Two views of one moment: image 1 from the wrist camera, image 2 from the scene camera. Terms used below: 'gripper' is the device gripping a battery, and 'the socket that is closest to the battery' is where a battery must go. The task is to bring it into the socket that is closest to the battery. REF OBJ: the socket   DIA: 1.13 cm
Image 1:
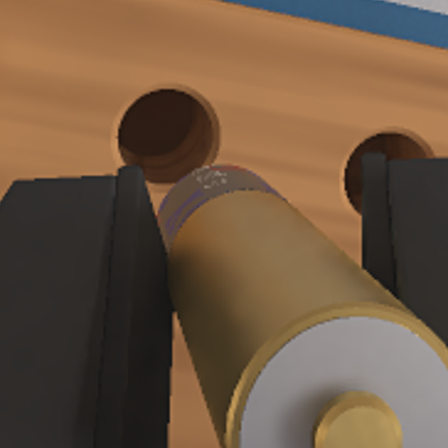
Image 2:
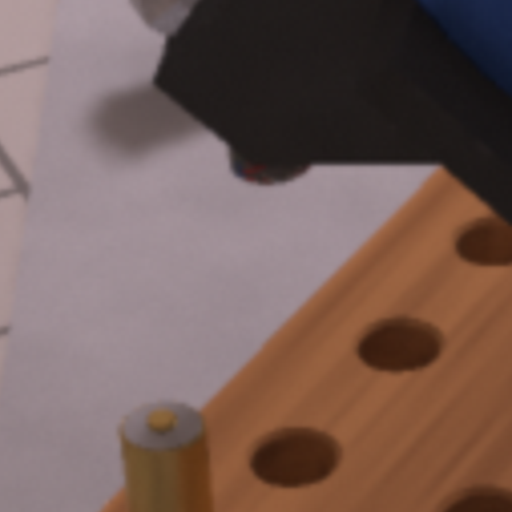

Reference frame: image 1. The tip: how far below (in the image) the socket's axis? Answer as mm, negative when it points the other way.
0.2
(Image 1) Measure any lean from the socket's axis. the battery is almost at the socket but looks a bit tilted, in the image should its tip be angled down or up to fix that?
its tip should be angled up.
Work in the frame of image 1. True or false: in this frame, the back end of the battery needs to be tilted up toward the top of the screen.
False
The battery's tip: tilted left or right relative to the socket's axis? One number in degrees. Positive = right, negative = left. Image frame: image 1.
1
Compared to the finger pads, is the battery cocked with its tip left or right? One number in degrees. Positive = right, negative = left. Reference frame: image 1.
-12
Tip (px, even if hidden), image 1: (219, 230)
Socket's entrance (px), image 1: (166, 137)
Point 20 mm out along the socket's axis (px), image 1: (186, 169)
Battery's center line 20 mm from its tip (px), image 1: (260, 292)
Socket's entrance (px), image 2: (293, 456)
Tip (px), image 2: (273, 163)
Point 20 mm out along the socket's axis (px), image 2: (284, 331)
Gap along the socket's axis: 45.1 mm
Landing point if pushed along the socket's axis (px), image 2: (294, 458)
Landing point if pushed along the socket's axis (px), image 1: (164, 139)
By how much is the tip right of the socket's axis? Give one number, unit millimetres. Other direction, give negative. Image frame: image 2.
0.1
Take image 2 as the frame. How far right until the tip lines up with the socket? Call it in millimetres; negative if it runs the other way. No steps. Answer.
-0.1
